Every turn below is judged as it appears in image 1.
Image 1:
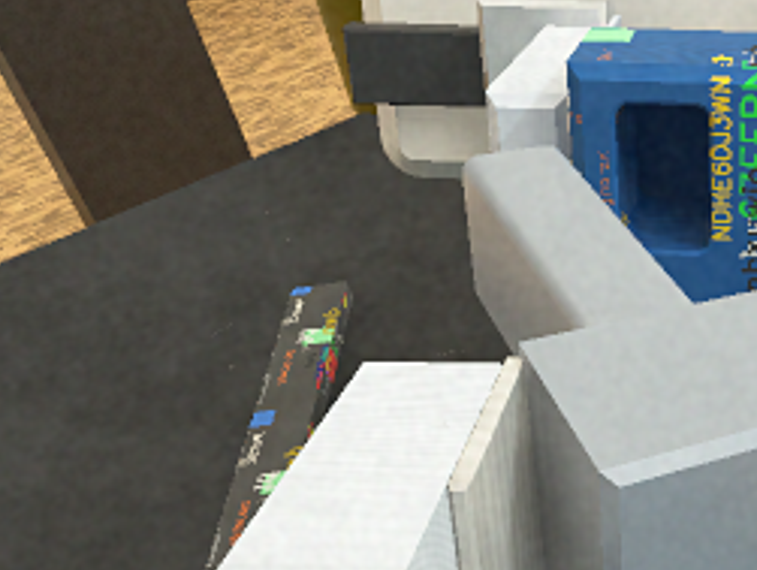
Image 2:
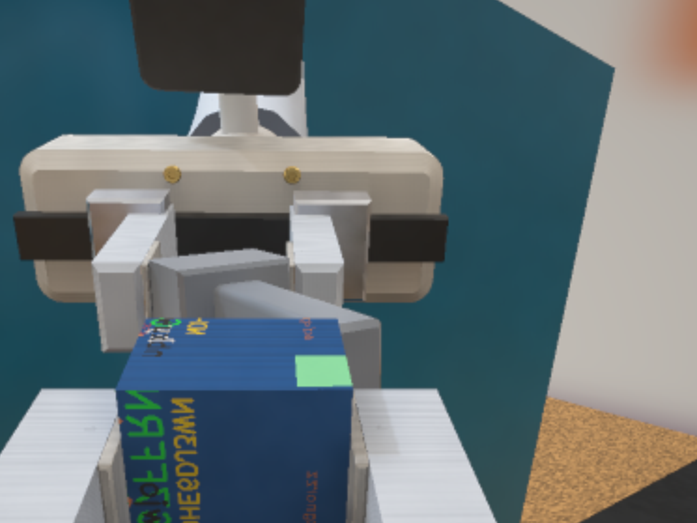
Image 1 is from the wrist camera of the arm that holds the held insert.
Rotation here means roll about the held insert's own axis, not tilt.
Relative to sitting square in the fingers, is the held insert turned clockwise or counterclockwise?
Clockwise
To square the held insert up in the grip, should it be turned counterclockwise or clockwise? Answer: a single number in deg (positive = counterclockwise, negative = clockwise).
2
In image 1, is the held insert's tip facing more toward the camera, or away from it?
Away
